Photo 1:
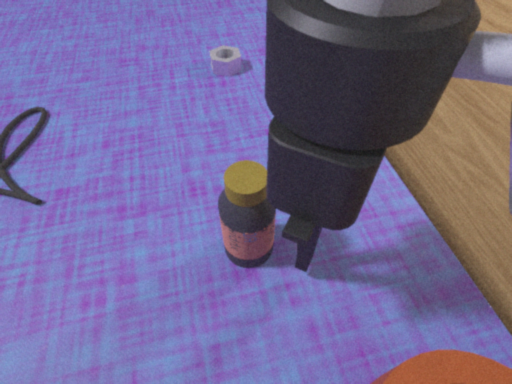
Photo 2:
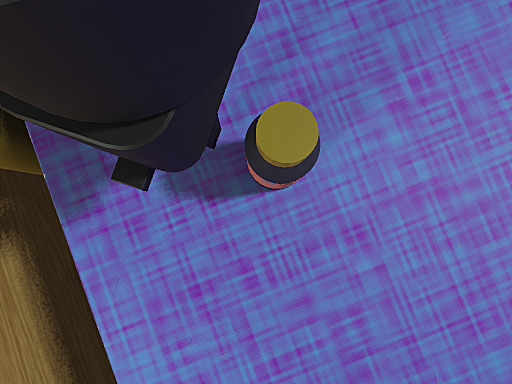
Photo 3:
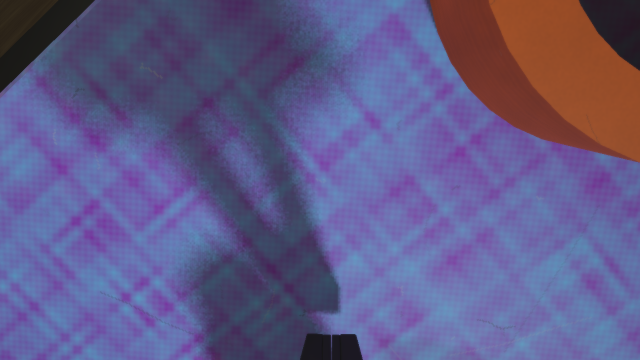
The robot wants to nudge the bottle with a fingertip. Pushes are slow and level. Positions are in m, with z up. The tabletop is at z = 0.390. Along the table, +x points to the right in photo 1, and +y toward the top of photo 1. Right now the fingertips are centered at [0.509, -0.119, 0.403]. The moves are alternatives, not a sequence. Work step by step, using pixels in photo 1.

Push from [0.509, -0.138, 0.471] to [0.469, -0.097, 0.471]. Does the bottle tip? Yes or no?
Center of mass: [247, 219]
Path: [319, 237] to [250, 181]
The push is 0.081 m up, and the edge of the base is 0.020 m past the center of mass.
Tipping takes table friction over about 0.2, and most tables have more.
Answer: Yes

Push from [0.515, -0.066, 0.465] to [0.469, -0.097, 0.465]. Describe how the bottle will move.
Center of mass: [247, 219]
Path: [315, 153] to [250, 187]
The push is 0.075 m up, and the edge of the base is 0.020 m past the center of mass.
Tipping takes table friction over about 0.3, and most tables have more.
Answer: It starts to tip over.
